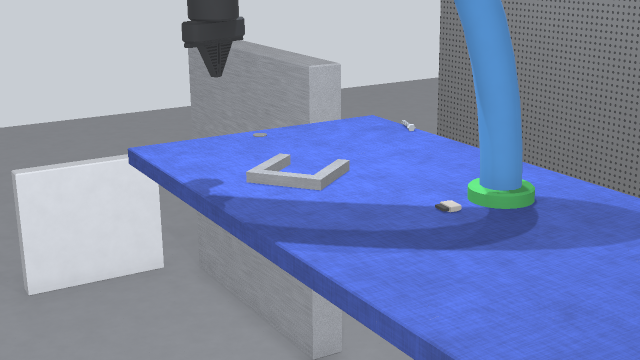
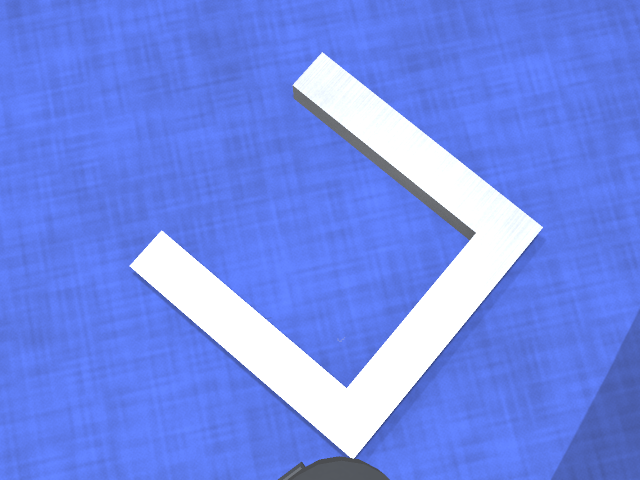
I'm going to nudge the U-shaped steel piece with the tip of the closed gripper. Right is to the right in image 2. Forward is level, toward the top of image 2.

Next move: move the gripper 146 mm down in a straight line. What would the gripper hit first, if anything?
Nothing
